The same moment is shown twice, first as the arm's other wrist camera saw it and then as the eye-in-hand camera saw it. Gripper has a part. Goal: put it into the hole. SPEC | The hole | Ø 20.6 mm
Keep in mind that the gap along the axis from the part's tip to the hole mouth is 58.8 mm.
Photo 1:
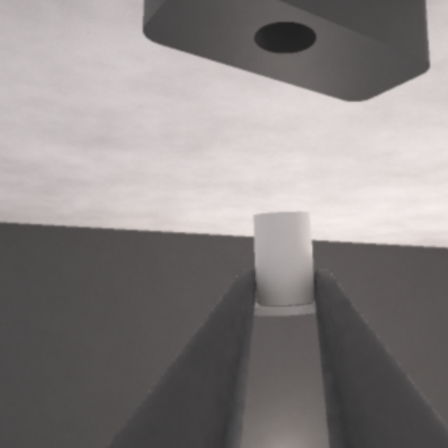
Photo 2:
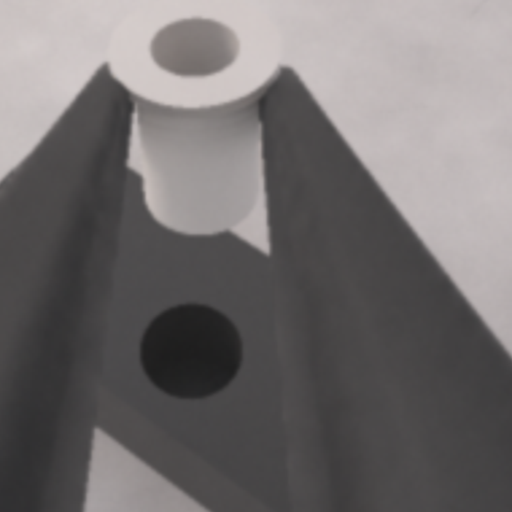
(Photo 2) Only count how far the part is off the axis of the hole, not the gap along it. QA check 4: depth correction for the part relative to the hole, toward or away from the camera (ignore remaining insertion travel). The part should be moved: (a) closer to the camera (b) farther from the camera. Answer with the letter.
b

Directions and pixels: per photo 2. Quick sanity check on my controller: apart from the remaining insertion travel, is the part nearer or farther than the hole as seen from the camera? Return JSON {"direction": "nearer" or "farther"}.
{"direction": "nearer"}

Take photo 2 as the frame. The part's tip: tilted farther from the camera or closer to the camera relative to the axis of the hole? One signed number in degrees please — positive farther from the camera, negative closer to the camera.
-7.8

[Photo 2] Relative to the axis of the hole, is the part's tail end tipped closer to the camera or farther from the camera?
farther

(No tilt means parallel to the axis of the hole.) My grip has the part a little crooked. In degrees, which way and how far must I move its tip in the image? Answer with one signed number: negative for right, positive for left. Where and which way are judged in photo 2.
2.1°

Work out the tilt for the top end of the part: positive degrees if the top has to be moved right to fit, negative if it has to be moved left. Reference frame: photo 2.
+2.1°
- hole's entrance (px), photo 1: (285, 38)
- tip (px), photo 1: (281, 213)
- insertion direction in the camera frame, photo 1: [-0.01, -0.98, 0.19]
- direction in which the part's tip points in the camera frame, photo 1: [-0.05, -1.00, 0.05]
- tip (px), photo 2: (201, 190)
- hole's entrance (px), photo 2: (191, 350)
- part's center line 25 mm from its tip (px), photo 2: (196, 70)
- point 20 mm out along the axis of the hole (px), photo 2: (191, 302)
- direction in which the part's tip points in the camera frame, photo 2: [0.02, 0.72, 0.70]
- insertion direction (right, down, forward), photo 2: [-0.02, 0.62, 0.79]
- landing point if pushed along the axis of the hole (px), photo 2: (199, 355)
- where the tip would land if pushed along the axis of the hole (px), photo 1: (279, 36)

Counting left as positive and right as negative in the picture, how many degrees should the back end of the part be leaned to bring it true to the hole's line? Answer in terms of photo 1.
2.2°

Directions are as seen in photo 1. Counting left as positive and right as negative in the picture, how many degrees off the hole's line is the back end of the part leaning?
-2.2°

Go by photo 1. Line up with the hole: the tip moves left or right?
right

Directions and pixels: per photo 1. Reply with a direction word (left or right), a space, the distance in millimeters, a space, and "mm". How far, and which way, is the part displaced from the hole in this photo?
left 2 mm
